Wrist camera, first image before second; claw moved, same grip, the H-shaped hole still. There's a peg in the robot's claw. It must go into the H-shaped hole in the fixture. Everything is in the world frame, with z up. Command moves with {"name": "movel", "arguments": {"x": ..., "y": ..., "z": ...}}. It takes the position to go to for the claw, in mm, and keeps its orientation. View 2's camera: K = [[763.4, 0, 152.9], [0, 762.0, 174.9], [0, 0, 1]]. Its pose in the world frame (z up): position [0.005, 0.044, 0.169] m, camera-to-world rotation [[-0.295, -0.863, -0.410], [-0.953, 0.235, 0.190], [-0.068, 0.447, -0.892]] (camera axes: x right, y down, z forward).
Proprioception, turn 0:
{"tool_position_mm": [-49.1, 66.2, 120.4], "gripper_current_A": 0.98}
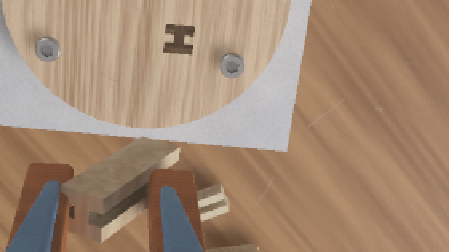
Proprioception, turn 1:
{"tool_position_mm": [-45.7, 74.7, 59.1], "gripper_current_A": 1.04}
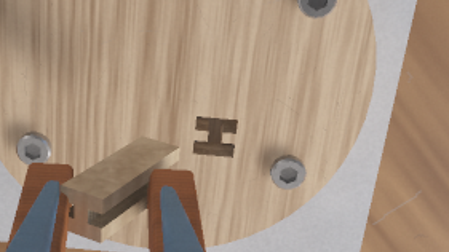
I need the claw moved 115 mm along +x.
{"name": "movel", "arguments": {"x": 69.3, "y": 74.7, "z": 59.1}}

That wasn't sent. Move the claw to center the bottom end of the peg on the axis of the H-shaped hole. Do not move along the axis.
{"name": "movel", "arguments": {"x": -49.1, "y": 65.5, "z": 59.1}}
